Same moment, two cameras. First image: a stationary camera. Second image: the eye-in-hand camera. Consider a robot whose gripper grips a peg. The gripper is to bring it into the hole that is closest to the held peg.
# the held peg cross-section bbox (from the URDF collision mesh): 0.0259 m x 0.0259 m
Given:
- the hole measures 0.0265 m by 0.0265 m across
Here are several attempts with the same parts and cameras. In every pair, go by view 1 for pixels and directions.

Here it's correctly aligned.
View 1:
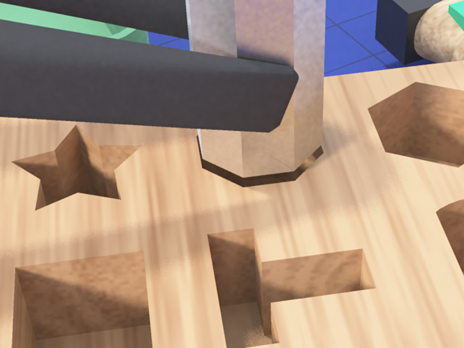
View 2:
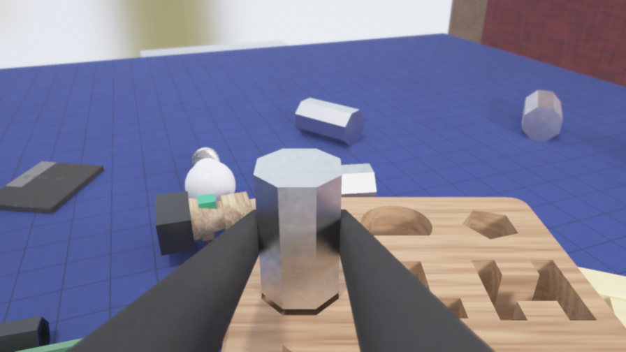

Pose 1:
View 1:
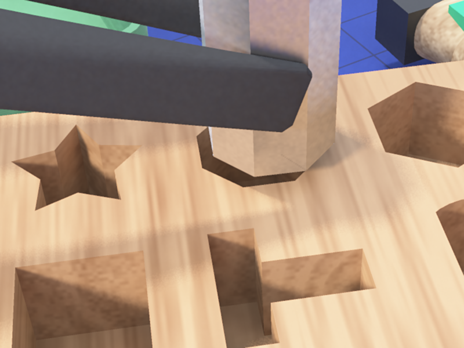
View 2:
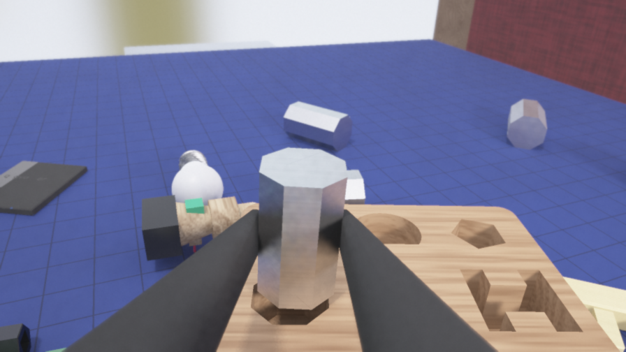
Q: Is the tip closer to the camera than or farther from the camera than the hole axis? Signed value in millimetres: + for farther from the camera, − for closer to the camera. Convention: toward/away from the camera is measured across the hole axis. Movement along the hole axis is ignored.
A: -2

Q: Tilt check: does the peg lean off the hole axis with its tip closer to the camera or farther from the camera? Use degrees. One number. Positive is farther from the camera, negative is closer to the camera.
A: 2.0

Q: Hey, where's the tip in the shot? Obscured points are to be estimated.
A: (270, 132)

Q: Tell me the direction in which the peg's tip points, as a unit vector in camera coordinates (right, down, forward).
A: [0.04, 0.73, 0.69]

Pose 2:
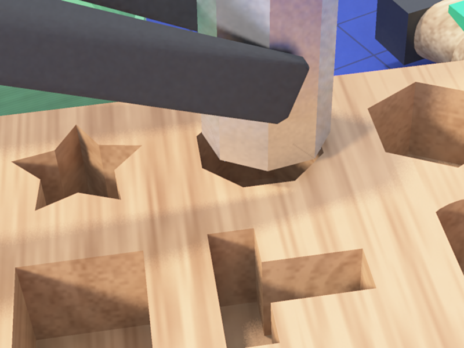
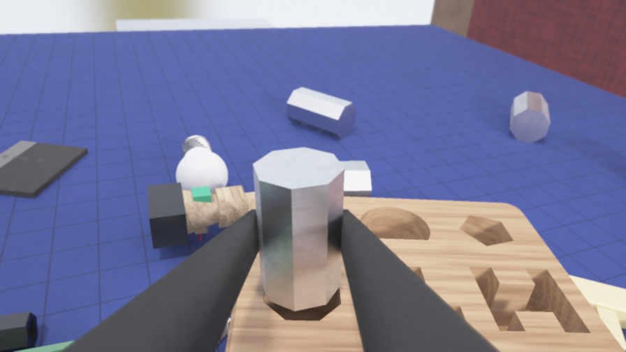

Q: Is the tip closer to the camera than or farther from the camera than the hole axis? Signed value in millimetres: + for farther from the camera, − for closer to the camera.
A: 1

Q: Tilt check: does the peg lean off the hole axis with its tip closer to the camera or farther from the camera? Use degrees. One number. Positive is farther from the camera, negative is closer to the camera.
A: -4.1

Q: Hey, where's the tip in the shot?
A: (266, 132)

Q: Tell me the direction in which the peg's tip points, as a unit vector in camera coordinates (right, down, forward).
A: [0.01, 0.80, 0.61]
